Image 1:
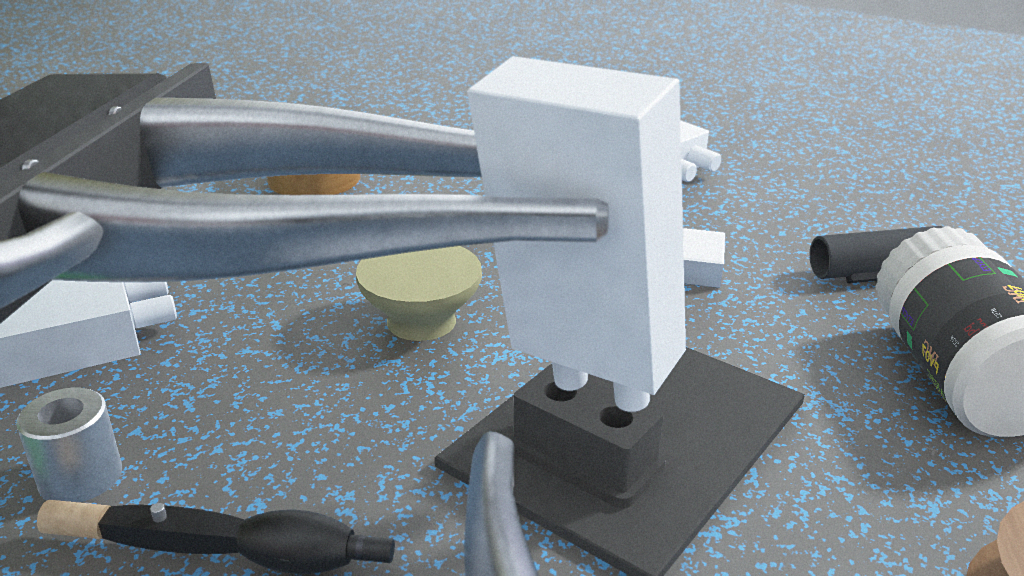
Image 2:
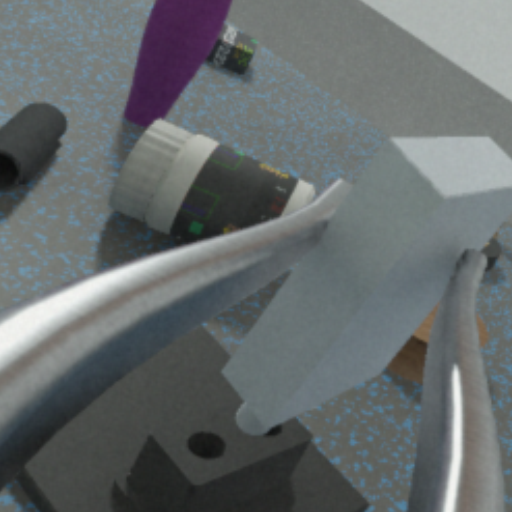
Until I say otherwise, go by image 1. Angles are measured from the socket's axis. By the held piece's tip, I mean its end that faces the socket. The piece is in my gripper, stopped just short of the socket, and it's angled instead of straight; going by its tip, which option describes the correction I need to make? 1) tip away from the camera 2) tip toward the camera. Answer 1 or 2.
2

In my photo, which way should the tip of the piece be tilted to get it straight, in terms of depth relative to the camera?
Toward the camera

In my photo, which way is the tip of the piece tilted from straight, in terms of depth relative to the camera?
Away from the camera

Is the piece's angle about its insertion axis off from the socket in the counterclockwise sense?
Yes.

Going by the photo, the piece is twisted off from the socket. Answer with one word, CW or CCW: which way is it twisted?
CCW

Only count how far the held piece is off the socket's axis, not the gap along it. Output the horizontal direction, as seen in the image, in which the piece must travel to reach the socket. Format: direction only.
left

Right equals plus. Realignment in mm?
-3 mm

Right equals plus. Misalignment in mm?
3 mm

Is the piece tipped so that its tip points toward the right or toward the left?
Its tip points toward the right.

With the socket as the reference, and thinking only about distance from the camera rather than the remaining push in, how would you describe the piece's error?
Closer to the camera than the target

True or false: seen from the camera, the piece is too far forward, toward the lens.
True

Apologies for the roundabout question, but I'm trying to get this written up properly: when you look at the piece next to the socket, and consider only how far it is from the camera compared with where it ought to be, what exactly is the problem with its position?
It's too close to the camera

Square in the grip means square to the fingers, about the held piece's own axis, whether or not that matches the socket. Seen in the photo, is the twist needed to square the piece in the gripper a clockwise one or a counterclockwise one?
It's a counterclockwise twist.

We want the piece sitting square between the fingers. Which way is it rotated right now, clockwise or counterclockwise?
Right now it's rotated clockwise, by 25°.

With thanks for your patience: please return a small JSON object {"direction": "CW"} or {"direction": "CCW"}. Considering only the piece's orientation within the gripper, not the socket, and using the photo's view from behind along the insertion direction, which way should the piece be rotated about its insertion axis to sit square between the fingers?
{"direction": "CCW"}
